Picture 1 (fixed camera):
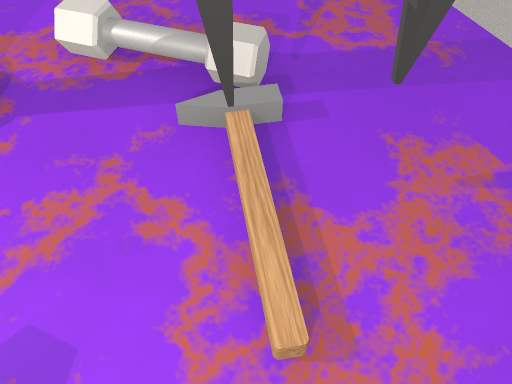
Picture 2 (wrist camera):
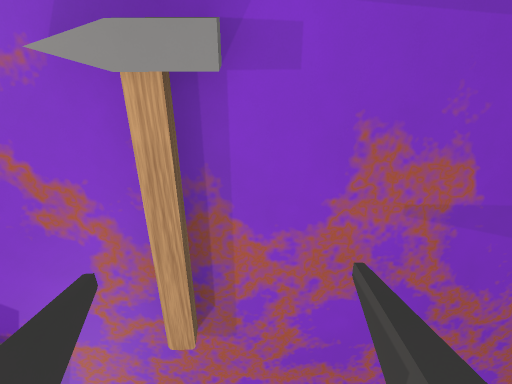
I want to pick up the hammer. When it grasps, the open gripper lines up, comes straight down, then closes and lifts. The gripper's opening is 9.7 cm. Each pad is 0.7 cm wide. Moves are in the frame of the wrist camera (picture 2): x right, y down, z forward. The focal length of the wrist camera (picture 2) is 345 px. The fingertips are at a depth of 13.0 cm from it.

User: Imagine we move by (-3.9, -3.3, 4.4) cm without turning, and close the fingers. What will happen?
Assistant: The fingers miss it, and close on air.
